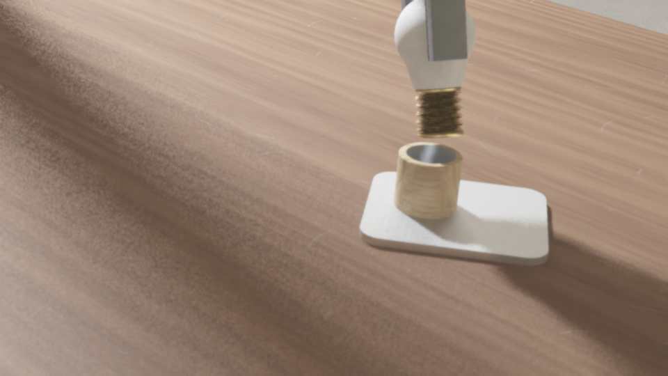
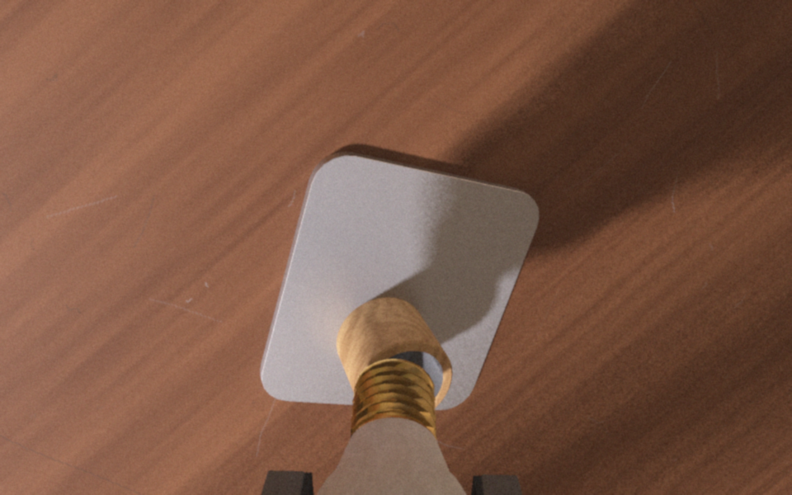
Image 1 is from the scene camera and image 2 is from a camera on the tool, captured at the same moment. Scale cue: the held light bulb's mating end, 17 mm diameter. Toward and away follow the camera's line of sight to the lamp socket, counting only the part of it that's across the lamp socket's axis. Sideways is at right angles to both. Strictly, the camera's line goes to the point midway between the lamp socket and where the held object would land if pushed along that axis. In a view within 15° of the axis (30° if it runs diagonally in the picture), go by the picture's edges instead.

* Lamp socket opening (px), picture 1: (431, 154)
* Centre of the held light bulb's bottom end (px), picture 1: (440, 135)
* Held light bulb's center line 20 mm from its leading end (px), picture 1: (437, 78)
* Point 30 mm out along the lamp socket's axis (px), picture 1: (440, 72)
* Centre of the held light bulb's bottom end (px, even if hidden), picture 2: (394, 387)
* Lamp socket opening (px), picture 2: (405, 384)
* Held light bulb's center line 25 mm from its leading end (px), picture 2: (392, 485)
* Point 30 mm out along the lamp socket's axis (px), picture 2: (457, 482)
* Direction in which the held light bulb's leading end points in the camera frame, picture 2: [0.01, -0.51, 0.86]
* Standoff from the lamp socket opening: 5.2 mm
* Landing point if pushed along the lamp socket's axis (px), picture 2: (387, 373)
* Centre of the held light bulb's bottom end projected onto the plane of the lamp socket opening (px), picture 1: (439, 149)
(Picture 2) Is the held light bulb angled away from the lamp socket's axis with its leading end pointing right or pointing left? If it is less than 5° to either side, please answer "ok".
Right
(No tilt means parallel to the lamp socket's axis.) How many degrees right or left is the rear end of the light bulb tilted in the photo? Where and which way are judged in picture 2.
19° left.
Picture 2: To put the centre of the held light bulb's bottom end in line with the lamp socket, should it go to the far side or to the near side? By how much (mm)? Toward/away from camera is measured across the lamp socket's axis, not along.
Far side, 5.3 mm
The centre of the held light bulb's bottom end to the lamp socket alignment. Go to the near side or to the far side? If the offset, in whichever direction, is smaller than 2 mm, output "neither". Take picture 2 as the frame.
Far side
